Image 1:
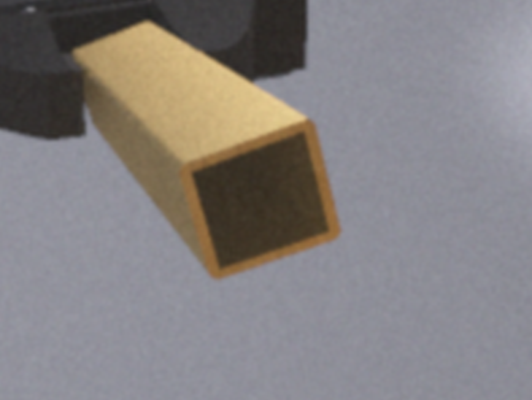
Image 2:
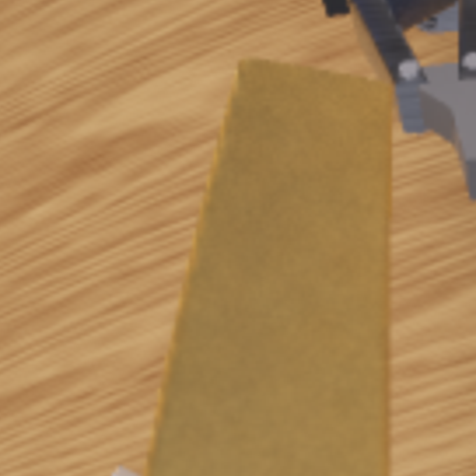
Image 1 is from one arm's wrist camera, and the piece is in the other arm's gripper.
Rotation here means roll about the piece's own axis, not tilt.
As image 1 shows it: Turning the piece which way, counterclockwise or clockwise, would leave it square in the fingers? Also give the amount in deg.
14 degrees clockwise
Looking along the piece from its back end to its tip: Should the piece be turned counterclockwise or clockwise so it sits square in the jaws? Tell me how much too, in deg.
14 degrees counterclockwise
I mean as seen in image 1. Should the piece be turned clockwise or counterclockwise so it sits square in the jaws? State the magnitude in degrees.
14 degrees clockwise
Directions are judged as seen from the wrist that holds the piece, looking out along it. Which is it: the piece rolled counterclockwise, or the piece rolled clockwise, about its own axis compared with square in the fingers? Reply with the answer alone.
Clockwise
